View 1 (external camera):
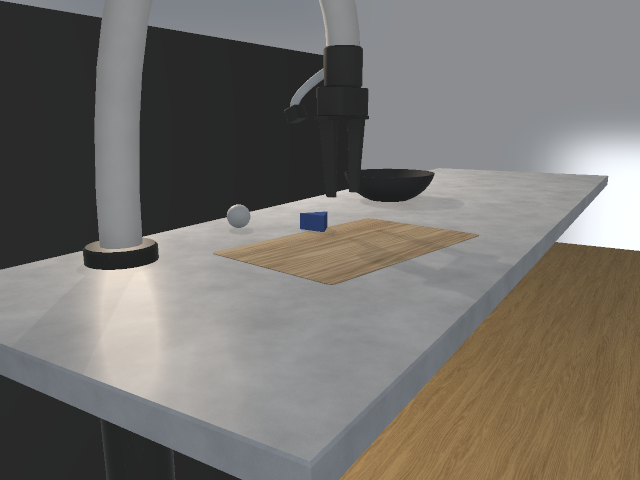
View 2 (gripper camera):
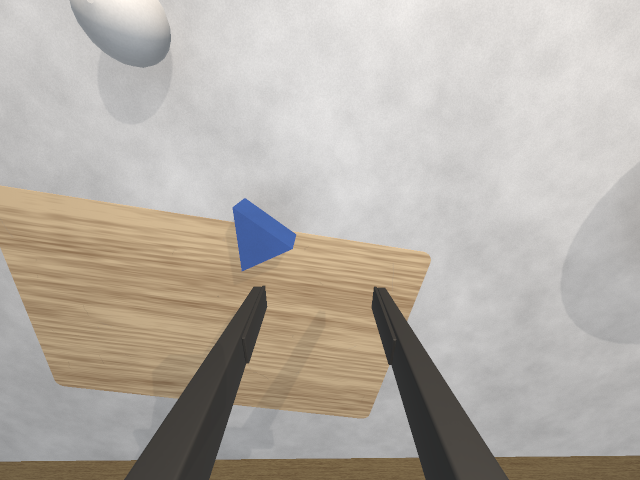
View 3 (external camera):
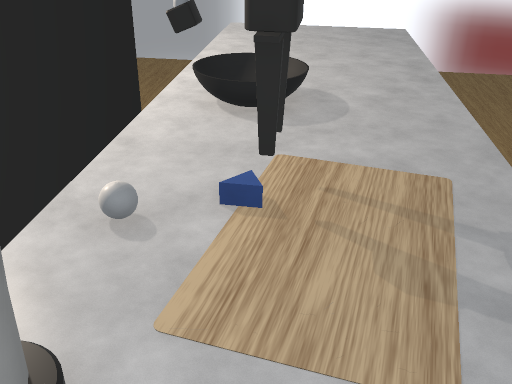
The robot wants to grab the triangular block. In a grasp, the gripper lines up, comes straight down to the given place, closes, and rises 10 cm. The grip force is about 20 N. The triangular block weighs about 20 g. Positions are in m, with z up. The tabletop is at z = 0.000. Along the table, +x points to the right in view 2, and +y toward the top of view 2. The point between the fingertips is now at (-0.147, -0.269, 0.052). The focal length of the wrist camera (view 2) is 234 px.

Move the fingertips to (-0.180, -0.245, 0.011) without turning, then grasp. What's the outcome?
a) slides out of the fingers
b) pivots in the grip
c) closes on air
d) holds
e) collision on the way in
d

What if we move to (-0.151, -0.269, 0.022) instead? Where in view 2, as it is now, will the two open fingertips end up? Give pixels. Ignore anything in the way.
(270, 269) and (358, 270)

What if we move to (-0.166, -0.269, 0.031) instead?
(245, 276) and (338, 277)
